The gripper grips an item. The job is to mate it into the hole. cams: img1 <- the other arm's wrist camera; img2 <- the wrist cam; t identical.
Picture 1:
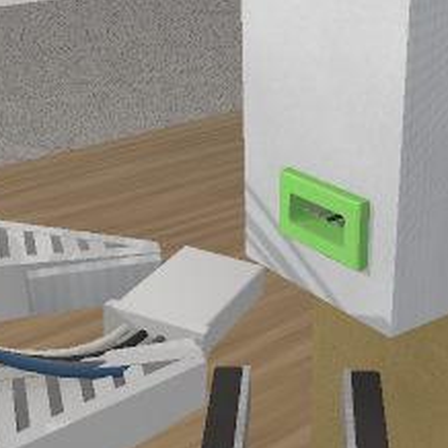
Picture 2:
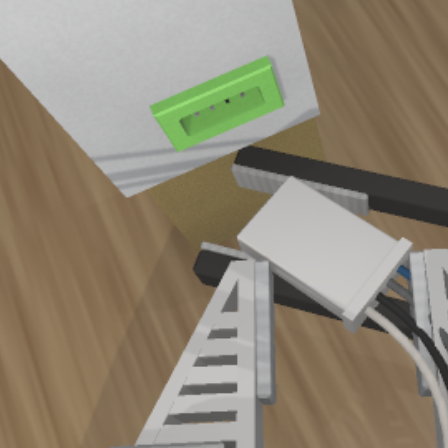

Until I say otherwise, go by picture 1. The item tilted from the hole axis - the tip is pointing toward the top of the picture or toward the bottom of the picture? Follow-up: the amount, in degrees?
14 degrees up

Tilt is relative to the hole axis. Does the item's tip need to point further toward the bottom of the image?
Yes

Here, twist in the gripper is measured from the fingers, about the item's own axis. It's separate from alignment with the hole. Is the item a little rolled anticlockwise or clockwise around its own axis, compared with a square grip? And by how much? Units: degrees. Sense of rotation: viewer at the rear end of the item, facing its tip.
3 degrees anticlockwise

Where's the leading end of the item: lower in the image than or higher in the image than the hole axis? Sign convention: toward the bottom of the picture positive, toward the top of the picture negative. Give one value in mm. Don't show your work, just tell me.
3.6

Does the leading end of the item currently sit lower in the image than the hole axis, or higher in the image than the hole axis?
Lower

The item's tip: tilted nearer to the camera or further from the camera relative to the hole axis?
Further

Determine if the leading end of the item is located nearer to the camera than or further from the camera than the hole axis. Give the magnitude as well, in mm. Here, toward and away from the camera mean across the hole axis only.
2.0 mm further

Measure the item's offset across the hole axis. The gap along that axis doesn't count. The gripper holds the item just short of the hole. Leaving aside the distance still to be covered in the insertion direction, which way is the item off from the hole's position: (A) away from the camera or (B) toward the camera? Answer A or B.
A

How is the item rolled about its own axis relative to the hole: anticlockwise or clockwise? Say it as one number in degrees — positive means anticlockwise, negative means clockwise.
-5

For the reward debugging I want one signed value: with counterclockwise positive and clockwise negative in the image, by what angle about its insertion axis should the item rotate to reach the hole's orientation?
5°
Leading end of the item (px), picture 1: (223, 269)
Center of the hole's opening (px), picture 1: (315, 219)
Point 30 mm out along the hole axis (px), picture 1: (172, 262)
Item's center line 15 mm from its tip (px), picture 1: (183, 307)
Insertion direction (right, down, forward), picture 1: [0.82, -0.26, 0.51]
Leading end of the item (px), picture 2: (265, 212)
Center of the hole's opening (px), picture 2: (222, 111)
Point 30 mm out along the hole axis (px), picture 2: (281, 251)
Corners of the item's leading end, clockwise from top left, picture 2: (290, 173), (294, 190), (241, 250), (234, 236)
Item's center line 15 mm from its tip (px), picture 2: (334, 257)
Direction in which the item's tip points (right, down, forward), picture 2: [-0.79, -0.51, 0.34]
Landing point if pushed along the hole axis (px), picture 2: (228, 124)
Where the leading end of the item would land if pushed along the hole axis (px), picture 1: (315, 240)
